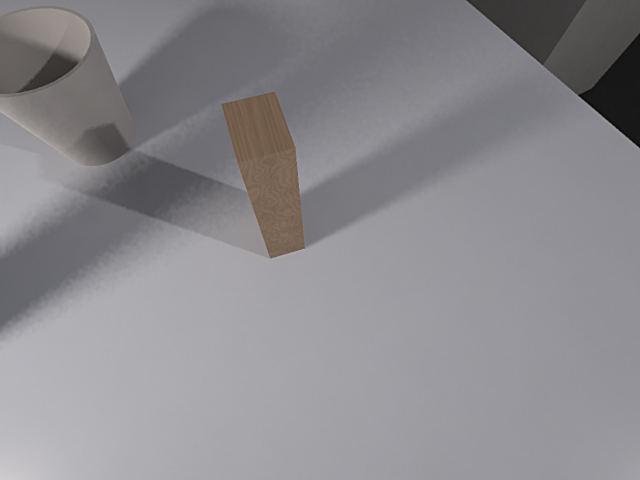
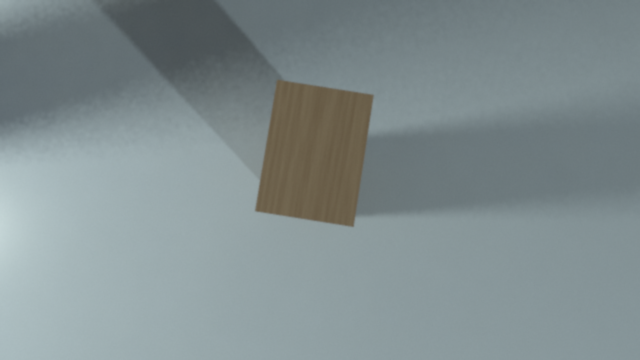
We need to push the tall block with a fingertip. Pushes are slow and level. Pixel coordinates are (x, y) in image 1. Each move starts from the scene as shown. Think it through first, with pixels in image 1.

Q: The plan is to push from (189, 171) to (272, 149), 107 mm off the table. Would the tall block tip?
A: Center of mass: (272, 191)
The push is 107 mm up, and the edge of the base is 15 mm past the center of mass.
Tipping takes table friction over about 0.1, and most tables have more.
Answer: Yes

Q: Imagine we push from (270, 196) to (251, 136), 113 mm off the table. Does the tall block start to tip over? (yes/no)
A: Center of mass: (272, 191)
The push is 113 mm up, and the edge of the base is 19 mm past the center of mass.
Tipping takes table friction over about 0.2, and most tables have more.
Answer: yes
